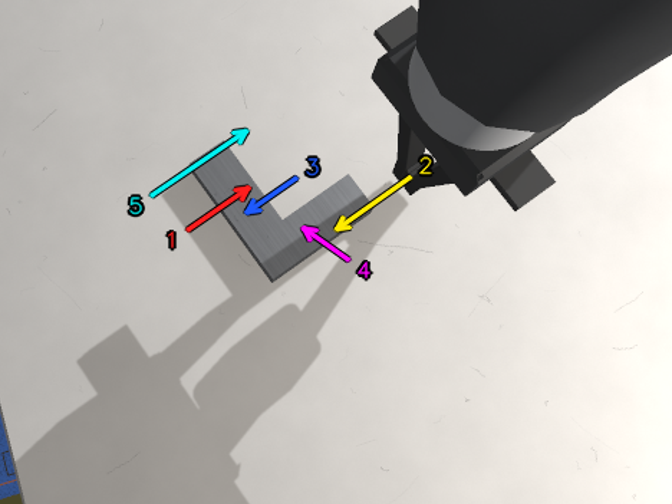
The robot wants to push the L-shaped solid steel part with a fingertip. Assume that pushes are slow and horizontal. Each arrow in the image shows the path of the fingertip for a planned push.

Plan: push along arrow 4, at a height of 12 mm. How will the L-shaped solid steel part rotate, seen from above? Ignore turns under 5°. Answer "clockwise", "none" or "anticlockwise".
none
